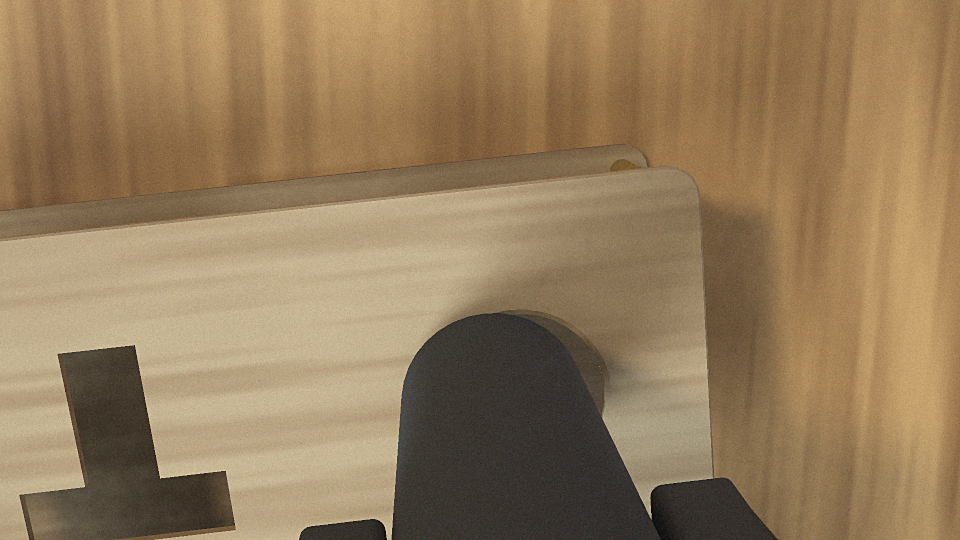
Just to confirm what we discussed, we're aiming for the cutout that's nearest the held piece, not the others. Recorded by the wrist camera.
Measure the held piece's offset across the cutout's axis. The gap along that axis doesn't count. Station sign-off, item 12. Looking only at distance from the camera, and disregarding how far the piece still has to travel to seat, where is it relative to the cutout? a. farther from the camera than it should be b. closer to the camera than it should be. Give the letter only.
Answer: b

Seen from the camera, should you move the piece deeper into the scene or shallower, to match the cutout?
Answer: Deeper

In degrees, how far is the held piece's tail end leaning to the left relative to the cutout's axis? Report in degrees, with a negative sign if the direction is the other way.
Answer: 0.0
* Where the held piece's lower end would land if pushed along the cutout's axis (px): (491, 395)

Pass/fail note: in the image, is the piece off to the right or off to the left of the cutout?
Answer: Off to the left

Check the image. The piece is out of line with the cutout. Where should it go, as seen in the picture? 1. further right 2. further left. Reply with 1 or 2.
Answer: 1
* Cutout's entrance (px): (517, 401)
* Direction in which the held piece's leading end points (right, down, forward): [-0.05, -0.22, 0.97]
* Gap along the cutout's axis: 1.7 mm
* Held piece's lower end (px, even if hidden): (492, 398)
